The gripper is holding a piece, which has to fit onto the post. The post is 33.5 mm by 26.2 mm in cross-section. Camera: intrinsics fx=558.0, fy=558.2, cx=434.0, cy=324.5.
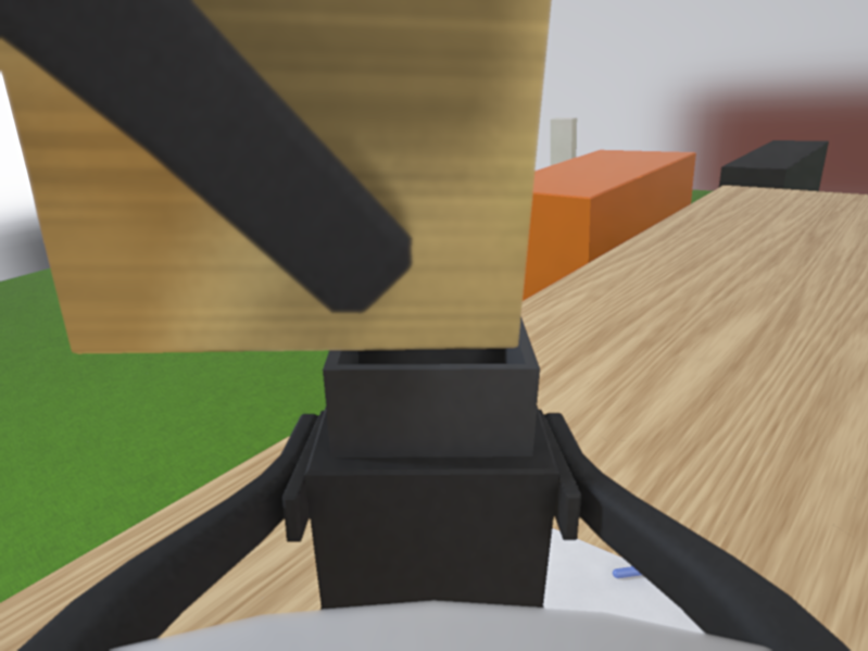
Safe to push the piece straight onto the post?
No. Twist the piece 5° clockwise, as seen from its rear end. Move the piece 15.1 mm to the right and 26.4 mm away from the viewer. Then guide it straight on.
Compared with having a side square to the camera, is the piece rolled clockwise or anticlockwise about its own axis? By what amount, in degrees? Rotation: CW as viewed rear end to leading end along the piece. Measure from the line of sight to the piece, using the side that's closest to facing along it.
Clockwise, 6°
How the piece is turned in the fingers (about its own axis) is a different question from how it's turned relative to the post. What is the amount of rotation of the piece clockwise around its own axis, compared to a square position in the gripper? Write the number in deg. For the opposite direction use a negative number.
12
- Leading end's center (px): [320, 290]
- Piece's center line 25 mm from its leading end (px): [307, 50]
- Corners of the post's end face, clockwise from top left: [345, 303], [516, 302], [540, 368], [322, 369]
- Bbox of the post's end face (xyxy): [322, 302, 540, 369]
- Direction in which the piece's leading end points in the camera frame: [-0.03, 0.92, 0.40]
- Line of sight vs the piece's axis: 70°
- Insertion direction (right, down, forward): [0.00, 0.91, 0.42]
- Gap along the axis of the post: 18.6 mm
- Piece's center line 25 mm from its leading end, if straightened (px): [297, 49]
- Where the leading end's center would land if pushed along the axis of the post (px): [333, 425]
